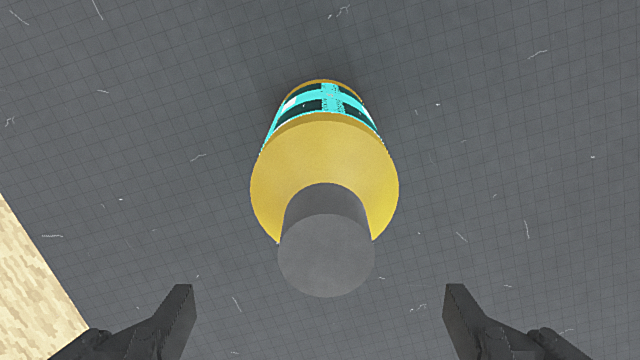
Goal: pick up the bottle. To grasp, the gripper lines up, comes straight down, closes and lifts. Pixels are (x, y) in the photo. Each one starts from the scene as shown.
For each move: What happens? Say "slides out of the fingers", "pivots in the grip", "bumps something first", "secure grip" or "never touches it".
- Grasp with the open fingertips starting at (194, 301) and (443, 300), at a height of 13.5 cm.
never touches it
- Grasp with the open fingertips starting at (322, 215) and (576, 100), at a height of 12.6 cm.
bumps something first
